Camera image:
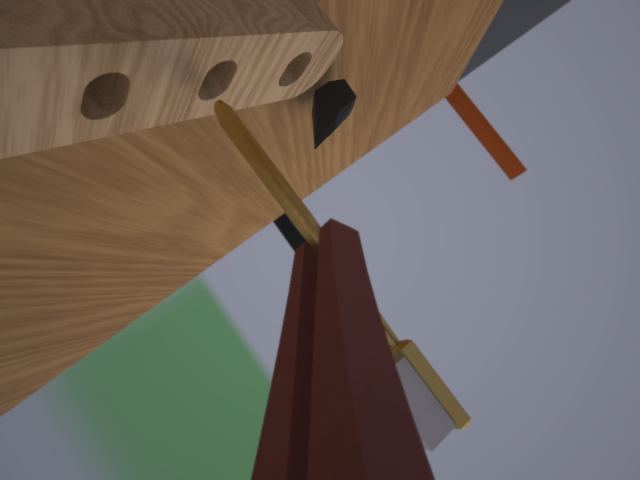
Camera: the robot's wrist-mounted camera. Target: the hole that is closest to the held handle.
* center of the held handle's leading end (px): [217, 105]
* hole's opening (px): [217, 81]
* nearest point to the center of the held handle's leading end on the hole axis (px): [231, 99]
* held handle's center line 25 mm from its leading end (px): [269, 174]
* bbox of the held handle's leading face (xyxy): [214, 99, 221, 111]
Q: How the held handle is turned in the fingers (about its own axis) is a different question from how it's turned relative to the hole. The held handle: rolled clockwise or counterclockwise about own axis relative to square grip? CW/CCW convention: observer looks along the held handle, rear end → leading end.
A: counterclockwise
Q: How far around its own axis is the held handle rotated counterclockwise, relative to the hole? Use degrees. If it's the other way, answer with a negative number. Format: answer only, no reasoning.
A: 21
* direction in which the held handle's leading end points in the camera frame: [-0.60, -0.80, 0.09]
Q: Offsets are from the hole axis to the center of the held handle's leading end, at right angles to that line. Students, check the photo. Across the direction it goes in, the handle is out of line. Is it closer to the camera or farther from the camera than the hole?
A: Closer
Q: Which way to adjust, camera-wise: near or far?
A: Far.
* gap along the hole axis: 7 mm
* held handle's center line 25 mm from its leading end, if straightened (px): [268, 175]
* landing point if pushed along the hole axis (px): [203, 86]
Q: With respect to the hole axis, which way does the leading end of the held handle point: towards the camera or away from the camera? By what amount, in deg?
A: 1° towards
